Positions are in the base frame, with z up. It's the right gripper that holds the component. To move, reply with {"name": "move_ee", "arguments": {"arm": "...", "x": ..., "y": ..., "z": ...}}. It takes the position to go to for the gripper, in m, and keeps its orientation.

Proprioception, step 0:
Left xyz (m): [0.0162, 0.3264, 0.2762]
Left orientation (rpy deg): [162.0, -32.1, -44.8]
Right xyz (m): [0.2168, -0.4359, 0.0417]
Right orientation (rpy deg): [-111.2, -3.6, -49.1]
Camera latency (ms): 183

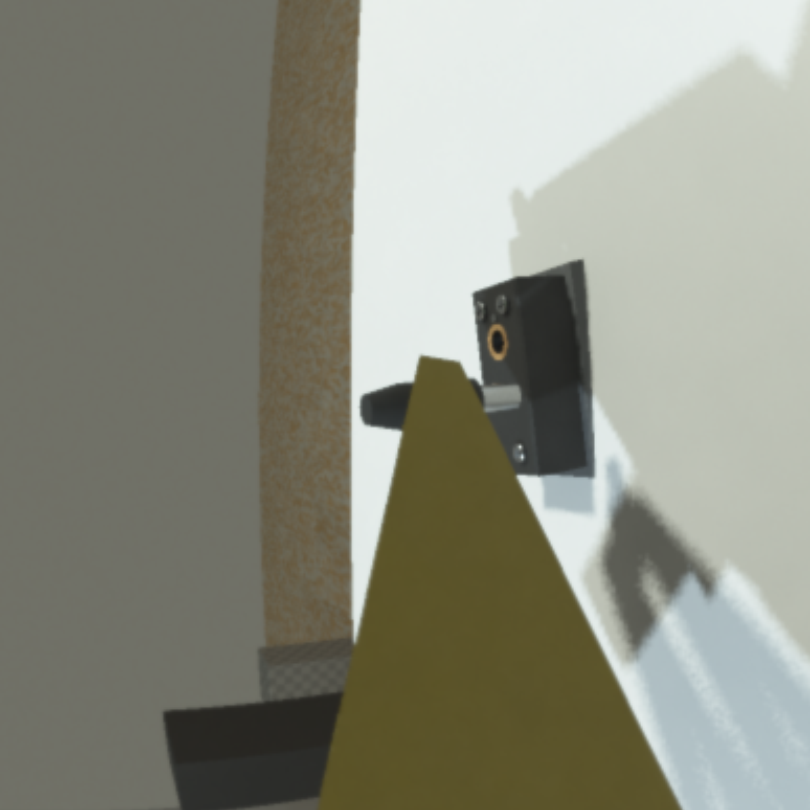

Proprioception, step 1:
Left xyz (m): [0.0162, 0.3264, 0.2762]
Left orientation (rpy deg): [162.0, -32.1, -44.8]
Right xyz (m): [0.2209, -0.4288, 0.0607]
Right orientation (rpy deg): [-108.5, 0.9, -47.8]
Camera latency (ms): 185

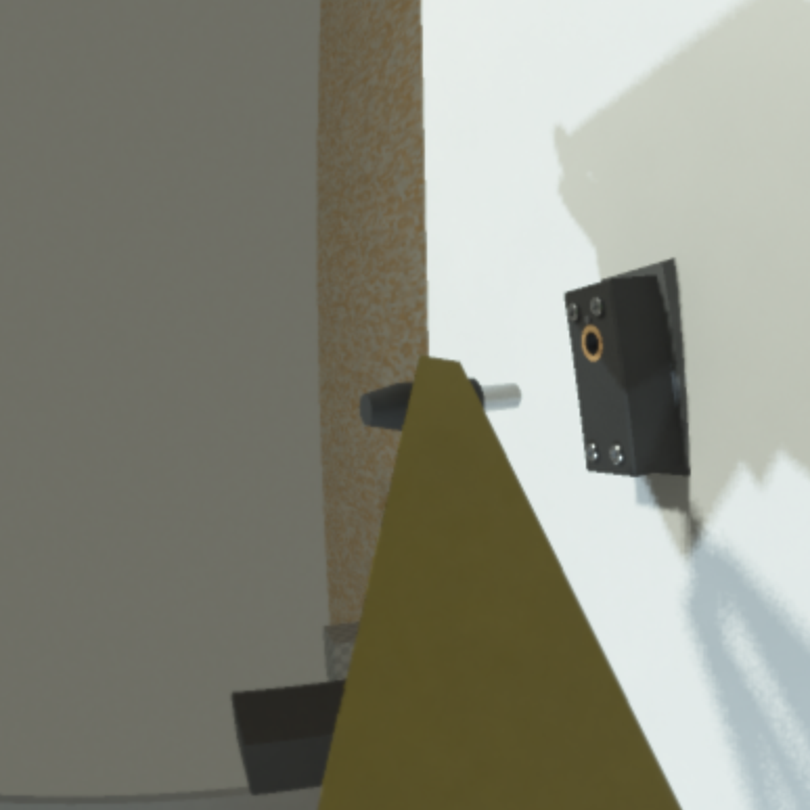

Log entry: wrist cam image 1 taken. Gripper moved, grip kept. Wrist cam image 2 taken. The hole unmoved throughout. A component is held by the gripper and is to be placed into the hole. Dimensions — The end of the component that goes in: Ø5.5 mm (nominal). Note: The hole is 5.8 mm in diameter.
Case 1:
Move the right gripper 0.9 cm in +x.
{"name": "move_ee", "arguments": {"arm": "right", "x": 0.2299, "y": -0.4288, "z": 0.0607}}
